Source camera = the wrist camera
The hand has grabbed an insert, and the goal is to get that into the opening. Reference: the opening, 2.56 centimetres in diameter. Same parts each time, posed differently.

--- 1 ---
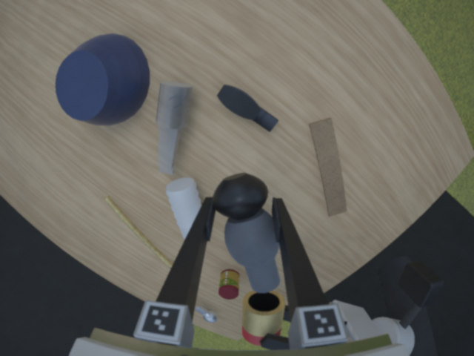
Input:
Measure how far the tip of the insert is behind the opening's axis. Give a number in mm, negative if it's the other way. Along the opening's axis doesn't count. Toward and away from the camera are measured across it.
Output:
-2

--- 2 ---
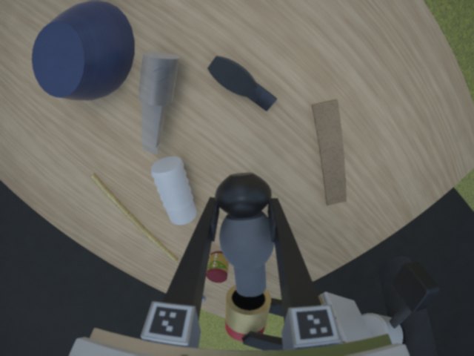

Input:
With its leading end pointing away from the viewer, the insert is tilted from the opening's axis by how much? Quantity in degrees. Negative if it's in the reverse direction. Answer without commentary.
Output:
-11

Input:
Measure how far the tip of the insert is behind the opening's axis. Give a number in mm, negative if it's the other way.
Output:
2

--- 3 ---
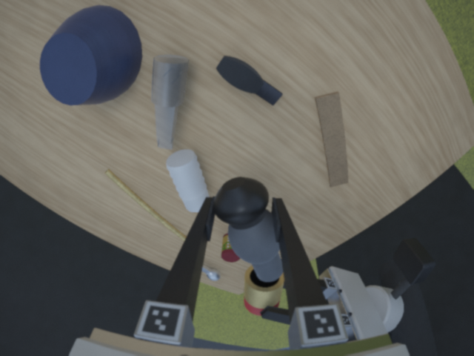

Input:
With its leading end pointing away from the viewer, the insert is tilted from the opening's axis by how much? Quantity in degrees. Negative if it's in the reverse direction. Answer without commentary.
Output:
4

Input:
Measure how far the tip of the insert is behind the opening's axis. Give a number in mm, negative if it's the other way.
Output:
-4

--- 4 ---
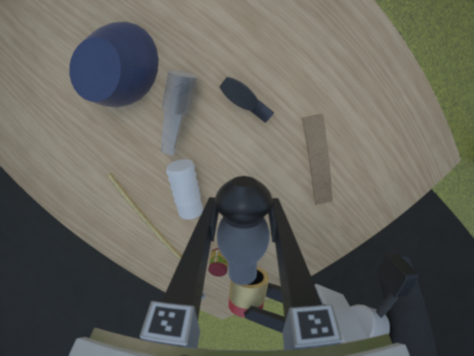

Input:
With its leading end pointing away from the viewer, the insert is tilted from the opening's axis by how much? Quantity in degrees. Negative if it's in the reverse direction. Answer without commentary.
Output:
11

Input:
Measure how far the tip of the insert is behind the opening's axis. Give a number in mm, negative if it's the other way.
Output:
-14

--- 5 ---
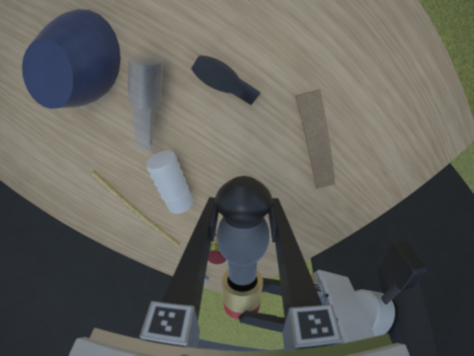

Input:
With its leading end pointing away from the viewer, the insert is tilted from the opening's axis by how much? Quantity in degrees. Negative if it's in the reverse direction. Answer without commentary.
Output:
0

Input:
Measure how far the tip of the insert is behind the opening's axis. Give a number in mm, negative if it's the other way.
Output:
0

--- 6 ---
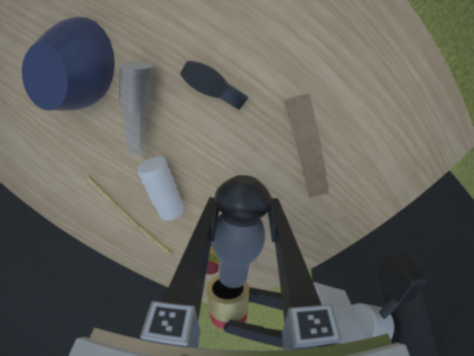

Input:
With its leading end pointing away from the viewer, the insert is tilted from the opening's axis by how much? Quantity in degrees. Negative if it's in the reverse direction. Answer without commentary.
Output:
0

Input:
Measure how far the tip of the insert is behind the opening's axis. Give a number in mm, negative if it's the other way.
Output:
4

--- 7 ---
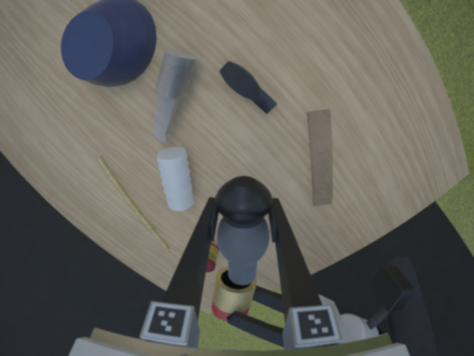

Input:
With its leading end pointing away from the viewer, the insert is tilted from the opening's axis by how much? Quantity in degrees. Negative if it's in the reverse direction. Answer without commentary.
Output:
9

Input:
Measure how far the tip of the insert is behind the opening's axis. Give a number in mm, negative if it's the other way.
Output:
1
